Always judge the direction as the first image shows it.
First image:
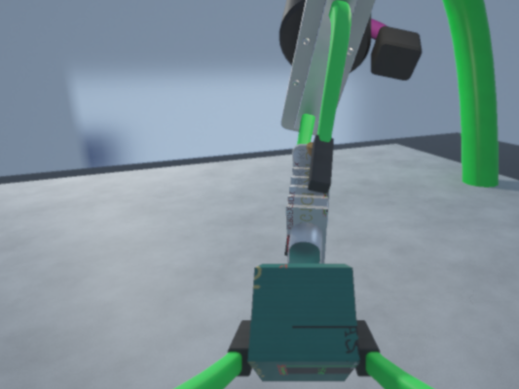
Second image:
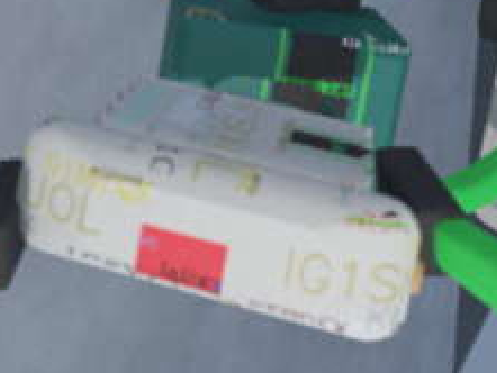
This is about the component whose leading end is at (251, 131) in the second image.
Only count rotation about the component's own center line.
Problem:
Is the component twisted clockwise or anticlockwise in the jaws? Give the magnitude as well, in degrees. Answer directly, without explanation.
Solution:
12 degrees anticlockwise
